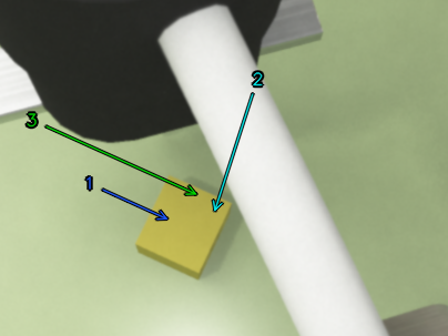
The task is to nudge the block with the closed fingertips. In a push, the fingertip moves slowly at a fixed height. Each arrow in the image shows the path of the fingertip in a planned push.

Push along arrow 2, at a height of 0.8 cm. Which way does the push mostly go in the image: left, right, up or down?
down

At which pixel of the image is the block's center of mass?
[183, 228]

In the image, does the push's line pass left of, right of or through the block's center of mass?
Right of it

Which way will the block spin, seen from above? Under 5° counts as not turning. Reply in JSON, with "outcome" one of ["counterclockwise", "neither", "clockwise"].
{"outcome": "clockwise"}
